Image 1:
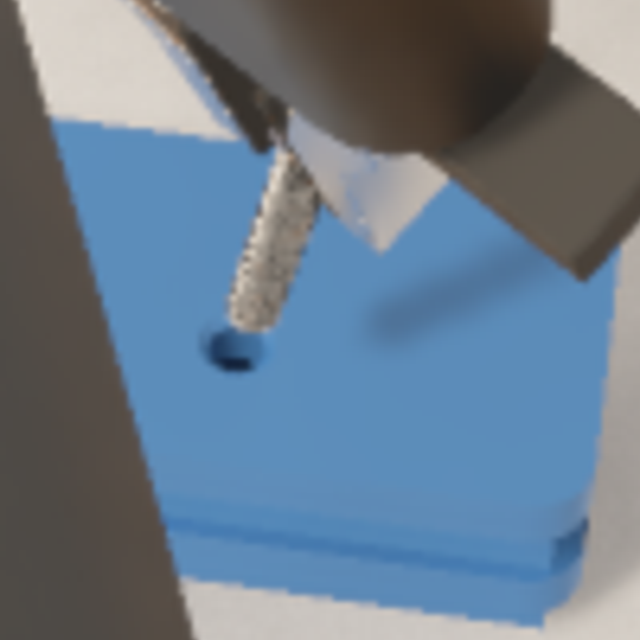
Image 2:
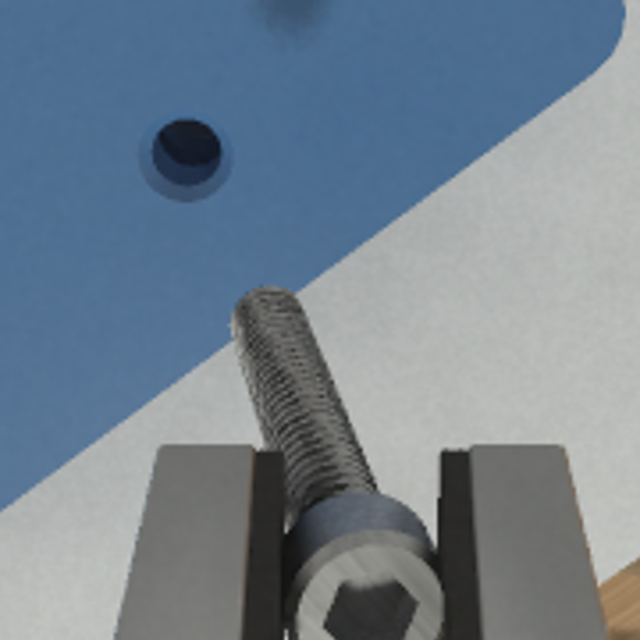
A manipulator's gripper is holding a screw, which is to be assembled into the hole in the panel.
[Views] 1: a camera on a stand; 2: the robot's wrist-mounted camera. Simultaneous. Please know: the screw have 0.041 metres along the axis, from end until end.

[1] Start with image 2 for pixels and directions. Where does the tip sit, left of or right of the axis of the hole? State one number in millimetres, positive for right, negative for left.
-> 9.5
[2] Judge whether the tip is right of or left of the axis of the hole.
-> Right
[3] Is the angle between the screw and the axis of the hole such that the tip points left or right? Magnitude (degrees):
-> Left, 11°
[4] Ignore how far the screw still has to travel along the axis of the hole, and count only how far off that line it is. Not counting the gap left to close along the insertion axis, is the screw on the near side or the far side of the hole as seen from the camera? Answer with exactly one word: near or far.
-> far
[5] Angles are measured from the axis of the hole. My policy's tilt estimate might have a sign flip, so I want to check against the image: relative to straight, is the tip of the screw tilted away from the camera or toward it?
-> The tip is tilted away from the camera.
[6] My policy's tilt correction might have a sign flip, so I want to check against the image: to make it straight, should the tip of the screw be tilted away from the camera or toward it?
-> The tip should be tilted toward the camera.
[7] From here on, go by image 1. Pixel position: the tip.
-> (252, 309)
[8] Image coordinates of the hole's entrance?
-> (237, 343)
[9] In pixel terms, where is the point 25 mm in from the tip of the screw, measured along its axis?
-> (296, 187)
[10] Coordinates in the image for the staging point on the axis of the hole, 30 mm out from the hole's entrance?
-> (246, 169)
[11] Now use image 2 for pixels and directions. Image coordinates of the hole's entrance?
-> (185, 156)
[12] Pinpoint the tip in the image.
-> (267, 319)
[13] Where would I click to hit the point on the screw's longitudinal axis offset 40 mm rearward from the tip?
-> (368, 607)
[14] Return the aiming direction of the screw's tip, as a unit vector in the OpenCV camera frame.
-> [-0.19, -0.15, 0.97]
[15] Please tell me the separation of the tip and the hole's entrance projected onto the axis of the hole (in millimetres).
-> 19.8 mm
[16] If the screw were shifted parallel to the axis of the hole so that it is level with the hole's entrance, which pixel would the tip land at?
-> (279, 228)
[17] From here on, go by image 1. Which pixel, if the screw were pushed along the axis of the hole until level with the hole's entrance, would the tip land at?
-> (246, 422)
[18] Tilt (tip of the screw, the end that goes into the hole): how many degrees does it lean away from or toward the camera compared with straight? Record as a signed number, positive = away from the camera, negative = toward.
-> 7°
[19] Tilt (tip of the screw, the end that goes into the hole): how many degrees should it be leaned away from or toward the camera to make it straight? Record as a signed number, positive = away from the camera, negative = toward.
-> -7°
